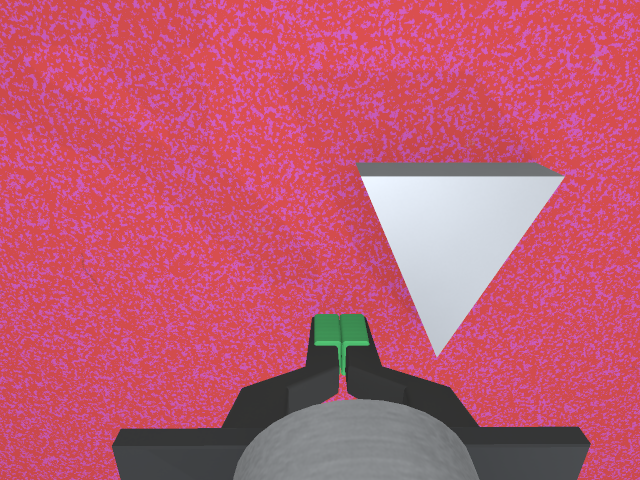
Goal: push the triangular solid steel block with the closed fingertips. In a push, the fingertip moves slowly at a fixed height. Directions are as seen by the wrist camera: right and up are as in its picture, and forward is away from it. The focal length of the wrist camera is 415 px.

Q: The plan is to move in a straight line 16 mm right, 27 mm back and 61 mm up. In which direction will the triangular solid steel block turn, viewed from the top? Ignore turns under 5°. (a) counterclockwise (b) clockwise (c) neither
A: b

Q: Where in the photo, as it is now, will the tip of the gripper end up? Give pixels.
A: [394, 152]

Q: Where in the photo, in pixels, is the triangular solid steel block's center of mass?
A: [445, 234]

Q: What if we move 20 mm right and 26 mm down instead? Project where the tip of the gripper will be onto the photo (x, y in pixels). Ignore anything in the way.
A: [390, 398]

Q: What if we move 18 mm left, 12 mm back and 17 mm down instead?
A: [287, 385]

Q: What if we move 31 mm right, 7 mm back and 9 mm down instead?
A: [425, 359]

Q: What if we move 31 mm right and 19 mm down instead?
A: [422, 379]
